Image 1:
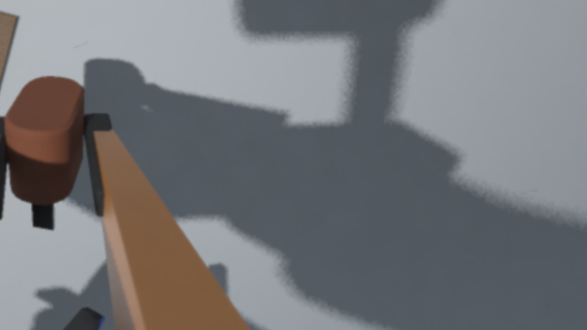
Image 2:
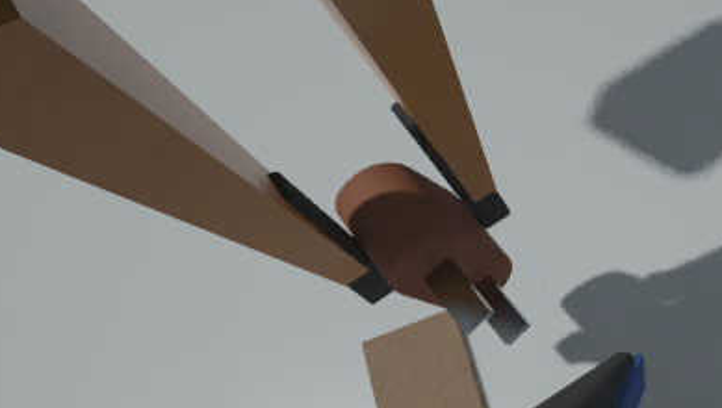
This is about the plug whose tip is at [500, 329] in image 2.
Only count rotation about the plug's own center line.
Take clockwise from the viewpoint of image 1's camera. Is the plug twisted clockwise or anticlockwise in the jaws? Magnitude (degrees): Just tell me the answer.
16 degrees clockwise
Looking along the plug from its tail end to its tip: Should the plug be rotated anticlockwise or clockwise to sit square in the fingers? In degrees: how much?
16 degrees anticlockwise
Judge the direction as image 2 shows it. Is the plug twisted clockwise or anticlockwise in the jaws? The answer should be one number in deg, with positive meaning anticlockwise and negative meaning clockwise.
16
